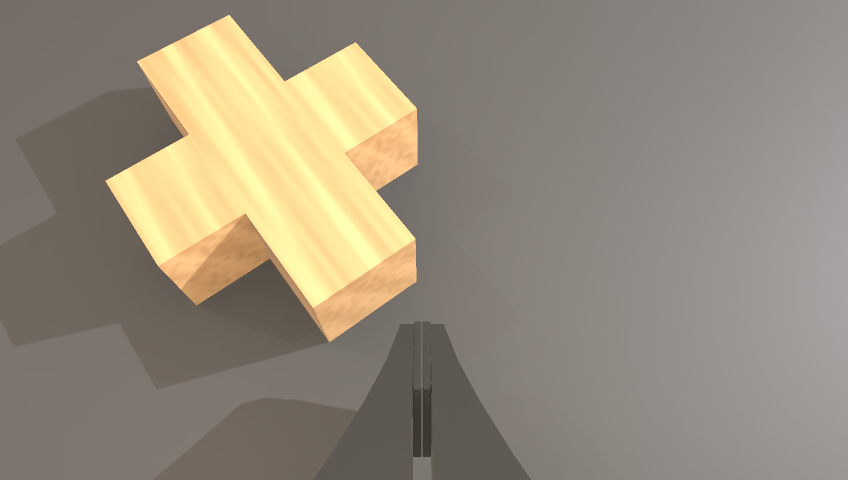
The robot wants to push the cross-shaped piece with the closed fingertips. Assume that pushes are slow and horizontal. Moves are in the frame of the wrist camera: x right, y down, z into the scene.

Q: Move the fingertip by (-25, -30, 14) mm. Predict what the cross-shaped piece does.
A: It slides along with almost no turn.

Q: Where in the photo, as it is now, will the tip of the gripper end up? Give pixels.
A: (310, 208)
